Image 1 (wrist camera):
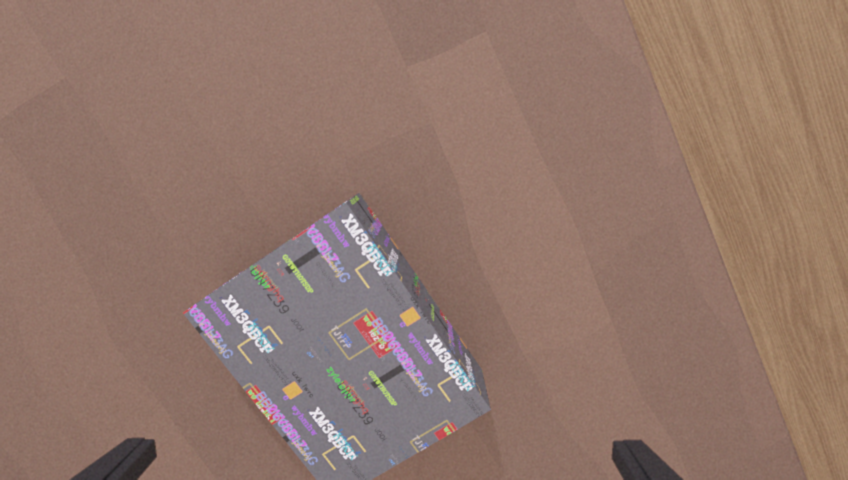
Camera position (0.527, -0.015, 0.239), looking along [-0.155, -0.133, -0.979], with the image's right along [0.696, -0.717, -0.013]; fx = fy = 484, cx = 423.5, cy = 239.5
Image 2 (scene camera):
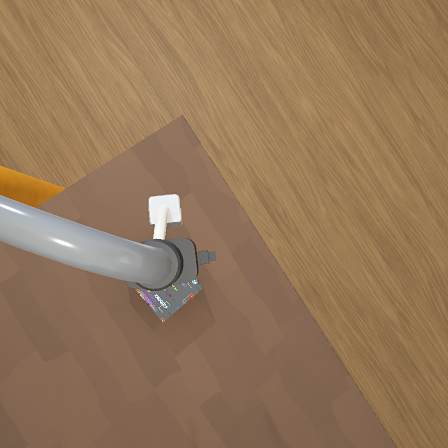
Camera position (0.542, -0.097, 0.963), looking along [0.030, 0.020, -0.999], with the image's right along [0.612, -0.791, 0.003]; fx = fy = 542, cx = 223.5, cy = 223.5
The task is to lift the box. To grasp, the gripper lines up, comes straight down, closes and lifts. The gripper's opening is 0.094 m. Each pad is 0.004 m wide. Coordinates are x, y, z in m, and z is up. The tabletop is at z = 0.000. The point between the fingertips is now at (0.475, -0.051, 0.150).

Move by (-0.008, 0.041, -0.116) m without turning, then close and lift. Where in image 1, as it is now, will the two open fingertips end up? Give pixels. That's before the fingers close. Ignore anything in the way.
(219, 233) and (435, 233)

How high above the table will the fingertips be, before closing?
0.033 m

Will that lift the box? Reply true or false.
false
